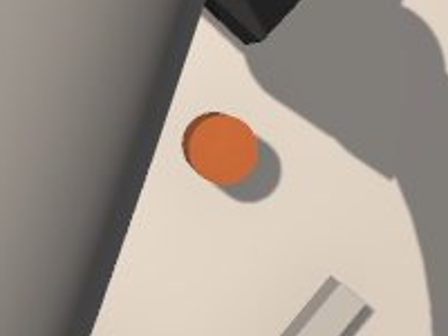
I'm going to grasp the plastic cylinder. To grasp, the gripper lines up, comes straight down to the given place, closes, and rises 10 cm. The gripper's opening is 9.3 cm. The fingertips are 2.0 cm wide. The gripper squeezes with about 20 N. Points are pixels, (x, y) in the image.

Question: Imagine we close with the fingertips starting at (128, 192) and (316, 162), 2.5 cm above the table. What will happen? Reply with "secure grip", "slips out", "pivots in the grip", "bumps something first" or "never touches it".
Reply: secure grip
